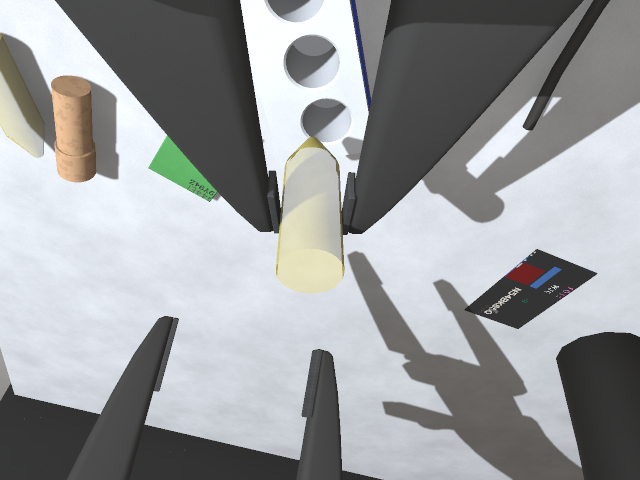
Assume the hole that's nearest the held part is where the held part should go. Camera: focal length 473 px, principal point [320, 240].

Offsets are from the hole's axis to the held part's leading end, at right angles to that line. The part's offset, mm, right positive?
-6.5 mm
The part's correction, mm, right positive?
6.5 mm
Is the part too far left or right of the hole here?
left
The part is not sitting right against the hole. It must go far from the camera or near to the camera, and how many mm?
Far from the camera, by 2.9 mm.
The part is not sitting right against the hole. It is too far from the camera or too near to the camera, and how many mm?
Too near to the camera, by 2.9 mm.
